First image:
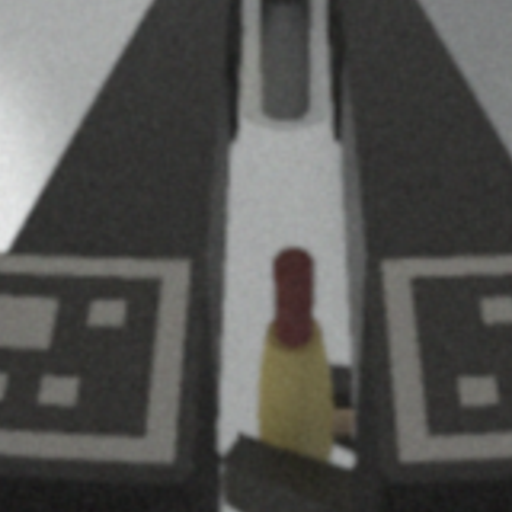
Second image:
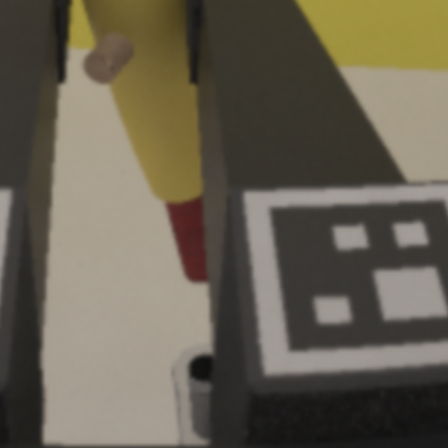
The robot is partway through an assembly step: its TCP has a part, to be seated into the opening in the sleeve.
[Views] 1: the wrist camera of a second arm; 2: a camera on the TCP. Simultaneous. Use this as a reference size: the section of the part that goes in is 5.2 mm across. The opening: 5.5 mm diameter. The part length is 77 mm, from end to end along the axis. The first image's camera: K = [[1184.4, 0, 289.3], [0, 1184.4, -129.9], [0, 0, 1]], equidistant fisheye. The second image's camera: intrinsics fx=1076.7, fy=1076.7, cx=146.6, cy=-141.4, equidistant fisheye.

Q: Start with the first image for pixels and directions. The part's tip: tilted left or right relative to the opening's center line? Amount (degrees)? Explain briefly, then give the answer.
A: Tip at x=293, y=261
30 mm back along its center line: x=294, y=392
If it were straight, that would be at x=293, y=418
The difference has a component of 1.5 px right
At about 7.28 px/mm, that's 1.5 / 7.28 = 0.2 mm
Its rear end leans asin(0.2 / 30) = 0° that way
Answer: 0 degrees
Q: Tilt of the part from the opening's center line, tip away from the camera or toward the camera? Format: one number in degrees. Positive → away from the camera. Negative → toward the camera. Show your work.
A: Tip at x=293, y=261
30 mm back along its center line: x=294, y=392
If it were straight, that would be at x=293, y=418
The difference has a component of 23.8 px away from the camera
At about 5.36 px/mm, that's 23.8 / 5.36 = 4.4 mm
Its rear end leans asin(4.4 / 30) = 8° that way, so its tip points toward the camera
Answer: -8
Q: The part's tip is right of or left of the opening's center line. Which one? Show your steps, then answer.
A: Tip at x=293, y=261, opening at x=285, y=107
Gap along the axis ≈ 22.3 mm
Pushed straight in, it lands at x=294, y=113
Its miss has a component of 8.7 px right
Scale that way ≈ 9.06 px/mm
Offset = 8.7 / 9.06 = 1.0 mm
Answer: Right
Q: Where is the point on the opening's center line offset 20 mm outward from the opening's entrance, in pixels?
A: x=285, y=241
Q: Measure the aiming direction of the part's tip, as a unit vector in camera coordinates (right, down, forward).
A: [-0.01, -0.85, -0.53]
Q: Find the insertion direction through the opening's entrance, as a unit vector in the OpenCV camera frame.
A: [0.00, -0.91, -0.40]
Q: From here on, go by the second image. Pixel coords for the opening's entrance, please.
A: x=206, y=367
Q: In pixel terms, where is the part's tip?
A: x=203, y=270
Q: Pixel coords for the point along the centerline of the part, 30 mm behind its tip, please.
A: x=155, y=82
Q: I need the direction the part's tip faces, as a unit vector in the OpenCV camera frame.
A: [0.21, 0.91, 0.35]
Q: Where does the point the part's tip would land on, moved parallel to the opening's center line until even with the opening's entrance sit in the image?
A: x=210, y=374
